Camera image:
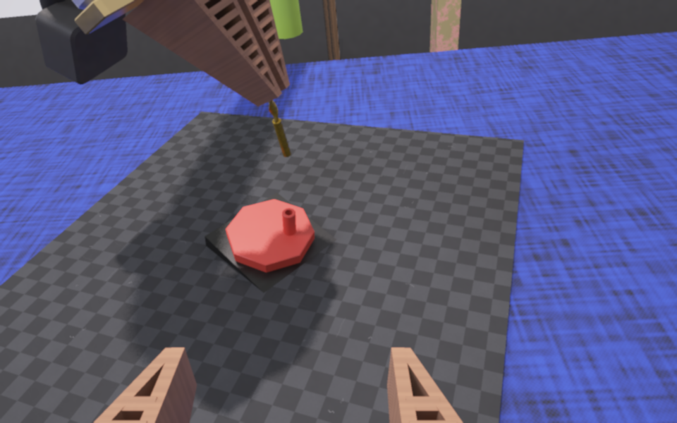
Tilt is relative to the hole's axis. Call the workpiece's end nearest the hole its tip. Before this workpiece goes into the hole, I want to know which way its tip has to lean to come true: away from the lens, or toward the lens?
Toward the lens
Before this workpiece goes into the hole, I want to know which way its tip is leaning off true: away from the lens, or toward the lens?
Away from the lens
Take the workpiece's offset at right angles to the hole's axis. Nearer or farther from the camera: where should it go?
nearer
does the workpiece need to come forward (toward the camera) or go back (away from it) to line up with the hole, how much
forward, 2.1 mm
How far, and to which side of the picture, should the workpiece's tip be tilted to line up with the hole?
10° to the left
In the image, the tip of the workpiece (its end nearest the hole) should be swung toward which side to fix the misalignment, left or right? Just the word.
left
